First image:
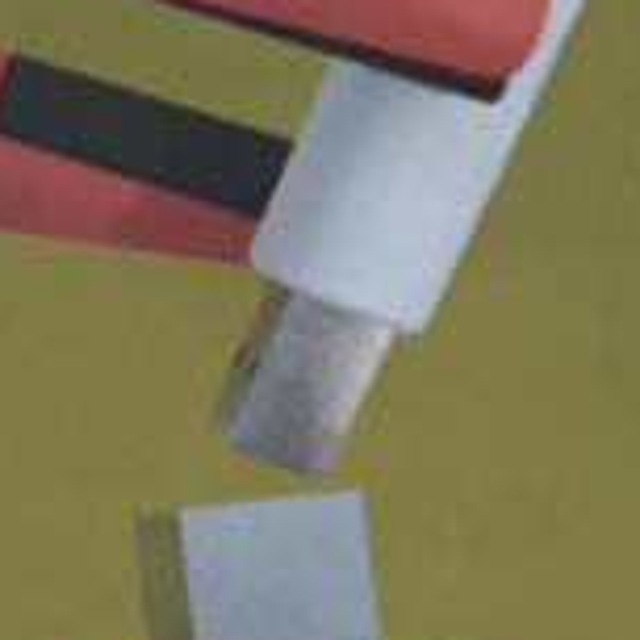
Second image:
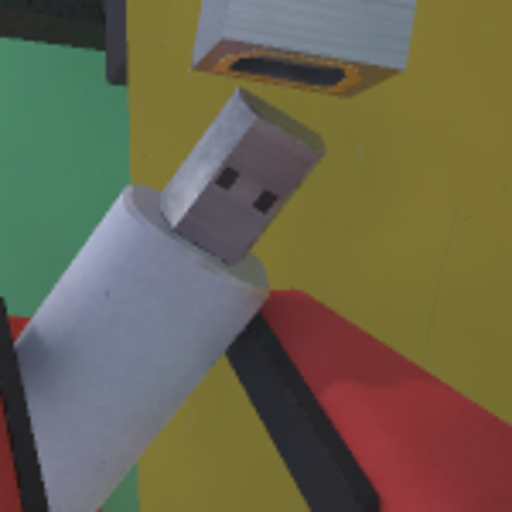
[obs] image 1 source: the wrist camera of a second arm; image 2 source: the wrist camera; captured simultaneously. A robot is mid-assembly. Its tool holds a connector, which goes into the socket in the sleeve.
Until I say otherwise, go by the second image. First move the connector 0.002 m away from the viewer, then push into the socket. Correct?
No. That move goes the wrong way. Tilt the connector's tail end 25.9 deg to the right and 21.1 deg toward the viewer, pivoting on its tip. Shift the connector 0.002 m toward the viewer. Then slide it straight in.
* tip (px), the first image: (260, 449)
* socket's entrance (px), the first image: (239, 503)
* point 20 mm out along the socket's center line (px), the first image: (206, 231)
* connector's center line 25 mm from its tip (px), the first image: (411, 119)
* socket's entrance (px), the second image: (289, 69)
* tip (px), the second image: (285, 121)
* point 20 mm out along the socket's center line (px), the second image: (248, 315)
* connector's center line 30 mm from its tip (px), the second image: (83, 387)
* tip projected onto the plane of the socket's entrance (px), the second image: (292, 77)
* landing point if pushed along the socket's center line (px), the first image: (266, 500)
